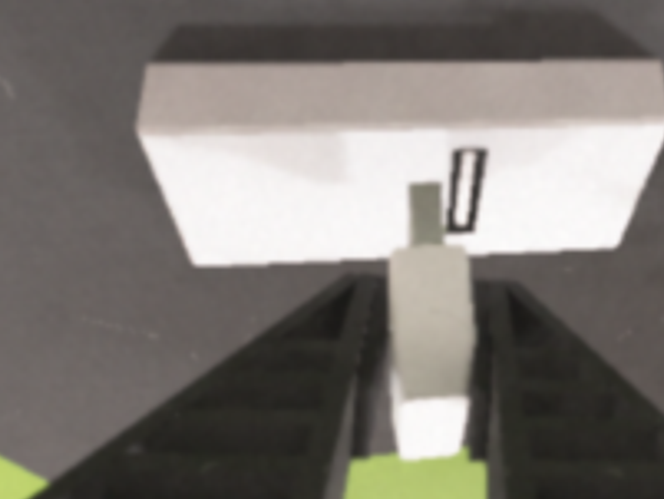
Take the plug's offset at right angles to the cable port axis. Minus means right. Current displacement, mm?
6.1 mm
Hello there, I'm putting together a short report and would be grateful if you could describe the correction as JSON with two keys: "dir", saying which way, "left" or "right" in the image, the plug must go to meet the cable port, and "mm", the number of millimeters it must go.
{"dir": "right", "mm": 6.1}
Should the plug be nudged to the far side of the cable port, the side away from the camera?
Yes
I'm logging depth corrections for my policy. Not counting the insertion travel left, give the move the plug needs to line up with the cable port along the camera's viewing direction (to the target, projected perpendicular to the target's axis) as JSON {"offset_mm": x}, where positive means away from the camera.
{"offset_mm": 8.1}
